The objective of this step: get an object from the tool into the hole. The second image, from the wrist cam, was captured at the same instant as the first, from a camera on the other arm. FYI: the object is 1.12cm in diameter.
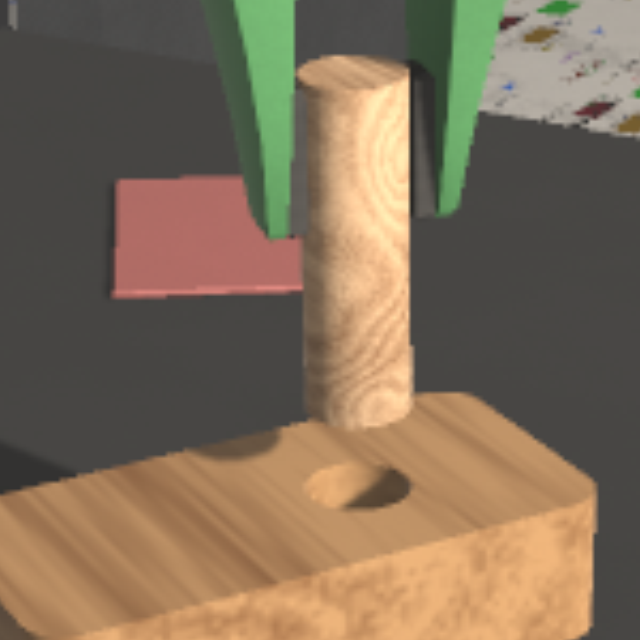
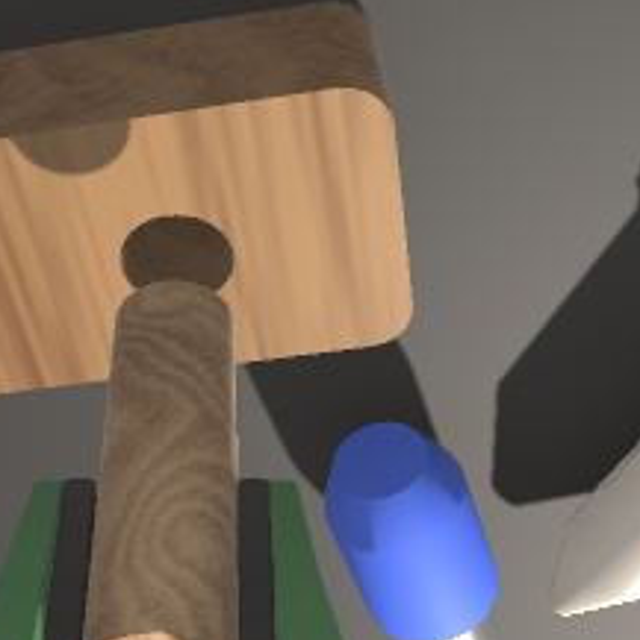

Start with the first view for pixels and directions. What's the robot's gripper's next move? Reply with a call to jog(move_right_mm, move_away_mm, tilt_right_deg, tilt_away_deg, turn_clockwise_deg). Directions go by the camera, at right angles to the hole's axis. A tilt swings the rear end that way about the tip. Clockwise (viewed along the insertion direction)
jog(-0.1, 0.0, 0, 0, 0)
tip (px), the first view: (357, 405)
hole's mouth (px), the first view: (358, 486)
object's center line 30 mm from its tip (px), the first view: (353, 134)
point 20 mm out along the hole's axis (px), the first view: (356, 314)
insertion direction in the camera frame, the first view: [0.02, 0.88, 0.47]
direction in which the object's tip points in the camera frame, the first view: [0.03, 0.88, 0.47]
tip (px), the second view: (175, 326)
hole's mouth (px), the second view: (176, 260)
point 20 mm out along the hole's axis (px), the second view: (171, 407)
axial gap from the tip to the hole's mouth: 9.6 mm
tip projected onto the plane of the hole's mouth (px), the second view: (177, 260)
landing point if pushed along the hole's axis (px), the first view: (358, 486)
